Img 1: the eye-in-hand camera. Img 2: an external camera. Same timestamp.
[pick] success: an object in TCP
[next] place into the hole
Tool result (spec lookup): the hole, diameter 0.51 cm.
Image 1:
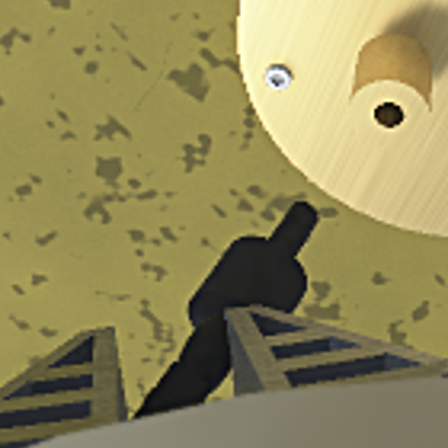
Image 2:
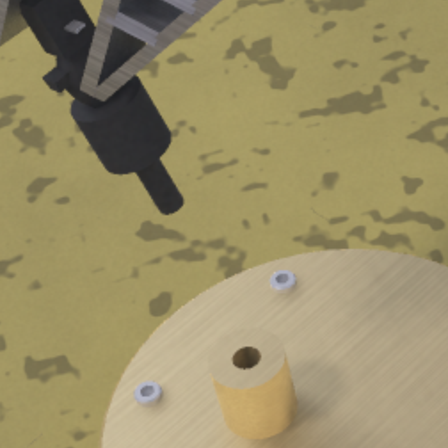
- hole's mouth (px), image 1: (389, 115)
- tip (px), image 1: (305, 213)
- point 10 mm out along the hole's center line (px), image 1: (385, 151)
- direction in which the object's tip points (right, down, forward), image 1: [0.55, -0.63, 0.54]
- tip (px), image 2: (172, 205)
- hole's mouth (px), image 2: (246, 357)
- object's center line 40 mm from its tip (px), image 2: (53, 12)
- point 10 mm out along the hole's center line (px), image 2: (236, 322)
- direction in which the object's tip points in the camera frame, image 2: [0.29, 0.69, 0.66]
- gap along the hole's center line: 31.5 mm
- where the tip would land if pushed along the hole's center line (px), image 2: (208, 326)
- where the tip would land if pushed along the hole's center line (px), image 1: (330, 88)
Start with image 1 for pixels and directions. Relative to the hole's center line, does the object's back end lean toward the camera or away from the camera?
away
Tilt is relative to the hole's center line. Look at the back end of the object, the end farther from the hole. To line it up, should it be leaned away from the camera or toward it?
Toward it
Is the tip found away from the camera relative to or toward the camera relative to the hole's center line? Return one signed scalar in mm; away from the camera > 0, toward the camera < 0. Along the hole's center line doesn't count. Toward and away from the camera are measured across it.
-3.4
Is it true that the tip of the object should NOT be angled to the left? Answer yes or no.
no
